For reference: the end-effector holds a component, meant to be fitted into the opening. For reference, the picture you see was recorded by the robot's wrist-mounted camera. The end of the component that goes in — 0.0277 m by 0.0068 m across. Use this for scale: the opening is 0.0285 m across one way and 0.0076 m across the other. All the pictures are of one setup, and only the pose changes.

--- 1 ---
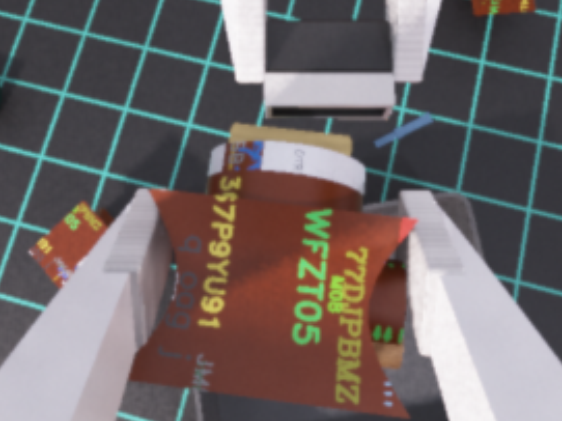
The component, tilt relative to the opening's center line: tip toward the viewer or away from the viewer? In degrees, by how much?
0°
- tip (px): [291, 133]
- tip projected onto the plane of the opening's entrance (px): [291, 98]

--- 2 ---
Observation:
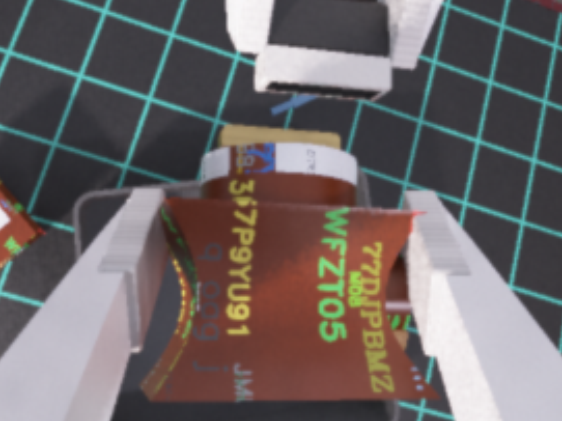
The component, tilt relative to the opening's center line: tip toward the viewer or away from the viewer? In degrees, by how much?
away, 4°
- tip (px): [279, 133]
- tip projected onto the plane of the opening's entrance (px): [279, 81]

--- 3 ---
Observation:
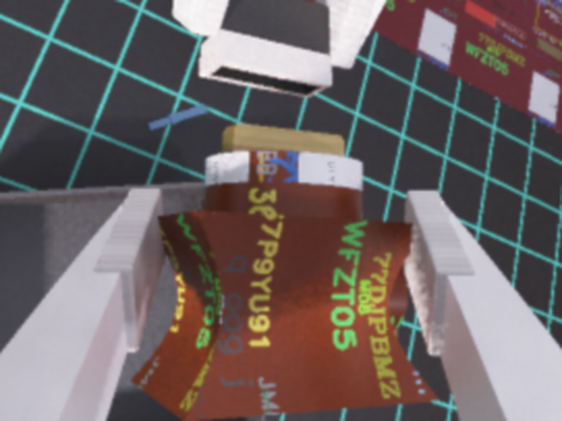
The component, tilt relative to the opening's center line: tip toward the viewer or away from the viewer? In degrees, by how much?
toward, 6°
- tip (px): [284, 131]
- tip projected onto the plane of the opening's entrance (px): [284, 66]

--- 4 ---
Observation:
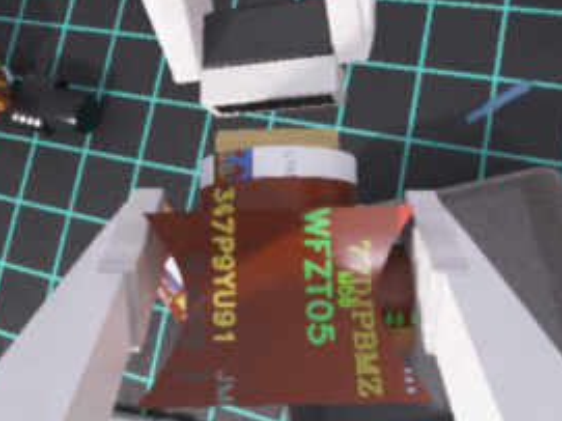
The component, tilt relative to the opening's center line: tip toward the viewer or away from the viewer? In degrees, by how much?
toward, 1°
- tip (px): [276, 132]
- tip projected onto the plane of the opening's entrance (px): [276, 107]

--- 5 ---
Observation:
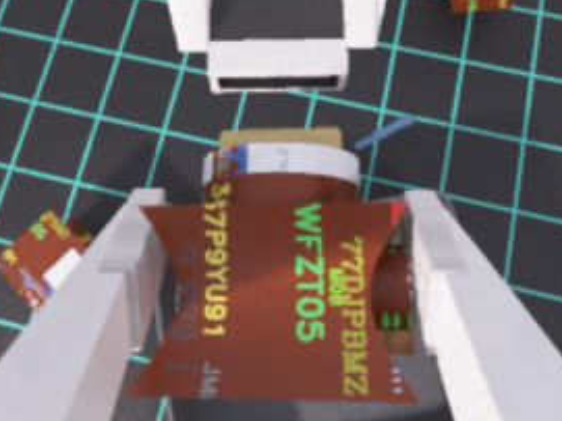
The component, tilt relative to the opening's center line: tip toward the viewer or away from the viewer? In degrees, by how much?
toward, 2°
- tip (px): [281, 133]
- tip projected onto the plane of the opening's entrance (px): [280, 88]

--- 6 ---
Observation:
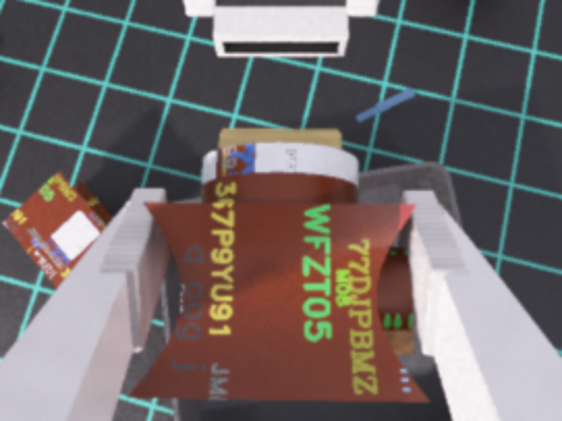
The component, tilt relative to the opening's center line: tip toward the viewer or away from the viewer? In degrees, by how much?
0°
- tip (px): [280, 133]
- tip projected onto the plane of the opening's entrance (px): [280, 47]

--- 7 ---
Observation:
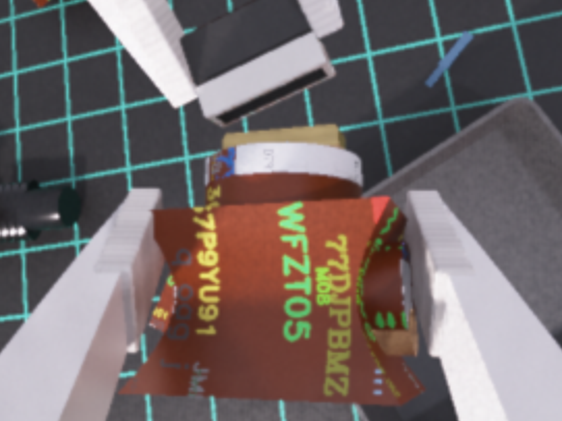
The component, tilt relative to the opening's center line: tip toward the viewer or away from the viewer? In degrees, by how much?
0°
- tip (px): [283, 133]
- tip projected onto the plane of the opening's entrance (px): [268, 94]

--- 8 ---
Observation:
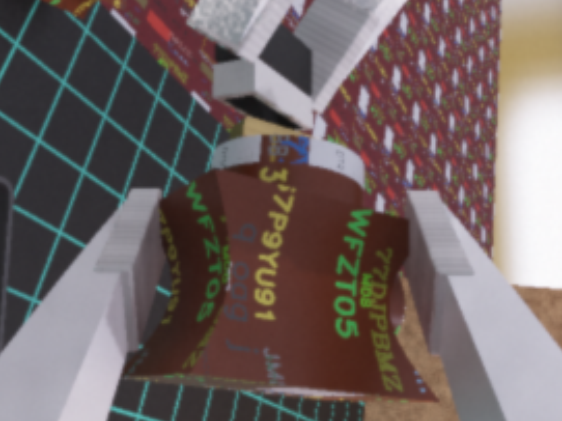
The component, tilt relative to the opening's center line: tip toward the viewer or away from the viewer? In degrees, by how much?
away, 7°
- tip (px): [289, 135]
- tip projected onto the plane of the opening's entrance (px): [289, 111]
